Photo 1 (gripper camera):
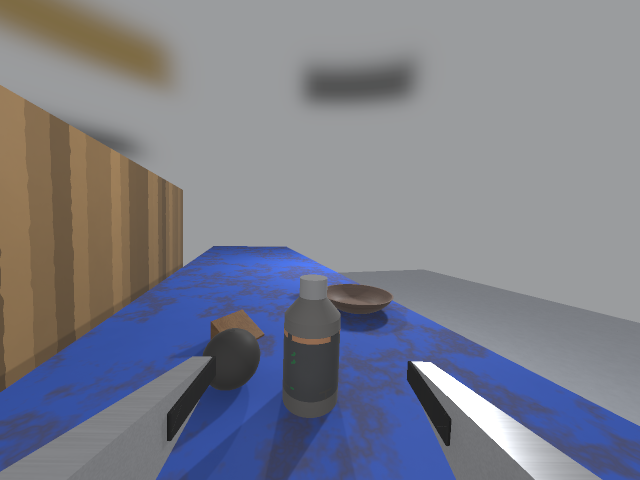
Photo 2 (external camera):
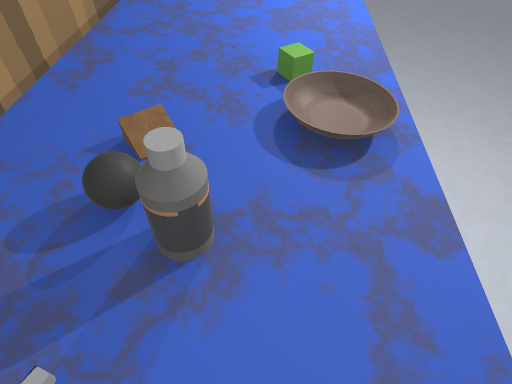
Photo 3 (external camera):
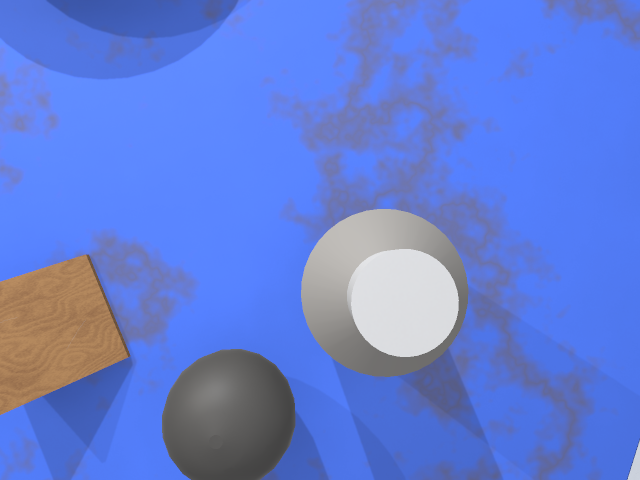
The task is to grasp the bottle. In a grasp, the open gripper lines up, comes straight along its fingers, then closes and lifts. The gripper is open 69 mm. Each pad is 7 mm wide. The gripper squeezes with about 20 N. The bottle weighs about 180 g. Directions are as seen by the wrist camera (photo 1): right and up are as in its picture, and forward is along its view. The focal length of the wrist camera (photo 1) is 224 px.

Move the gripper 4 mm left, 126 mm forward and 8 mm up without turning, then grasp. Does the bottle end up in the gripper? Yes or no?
No
